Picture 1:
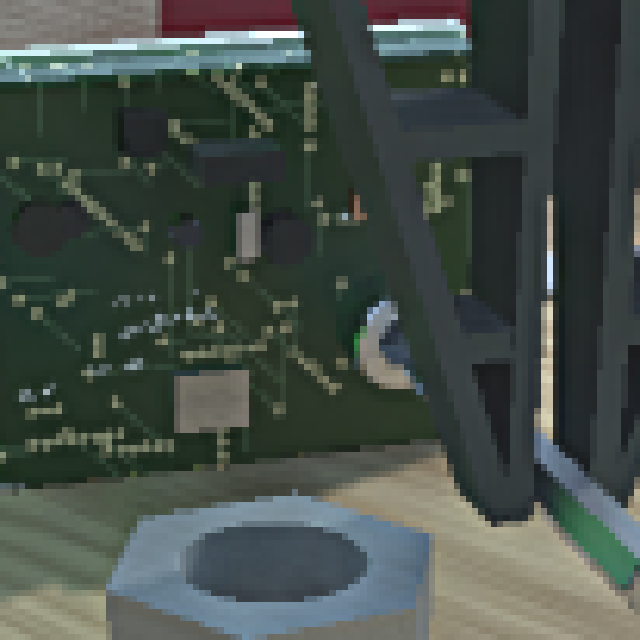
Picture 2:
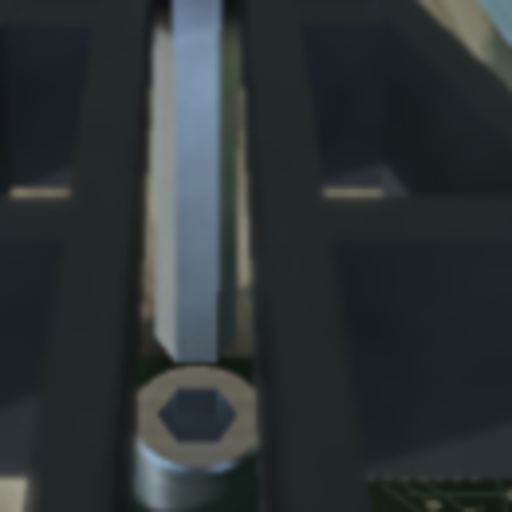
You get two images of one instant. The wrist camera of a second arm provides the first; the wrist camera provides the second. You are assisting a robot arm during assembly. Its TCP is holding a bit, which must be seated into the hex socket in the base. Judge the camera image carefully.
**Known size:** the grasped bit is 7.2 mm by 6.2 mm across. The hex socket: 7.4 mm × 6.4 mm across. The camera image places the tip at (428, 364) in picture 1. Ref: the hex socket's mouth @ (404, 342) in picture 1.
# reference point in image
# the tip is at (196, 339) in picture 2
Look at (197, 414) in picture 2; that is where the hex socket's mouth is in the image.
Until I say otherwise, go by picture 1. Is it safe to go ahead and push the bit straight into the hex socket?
Yes. It's lined up and straight, so guide it straight in.
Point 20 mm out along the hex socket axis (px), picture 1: (459, 395)
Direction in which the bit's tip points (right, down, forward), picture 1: [-0.36, -0.32, 0.88]
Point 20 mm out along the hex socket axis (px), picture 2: (197, 234)
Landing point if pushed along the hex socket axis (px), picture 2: (196, 414)
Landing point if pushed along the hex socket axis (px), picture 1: (405, 342)
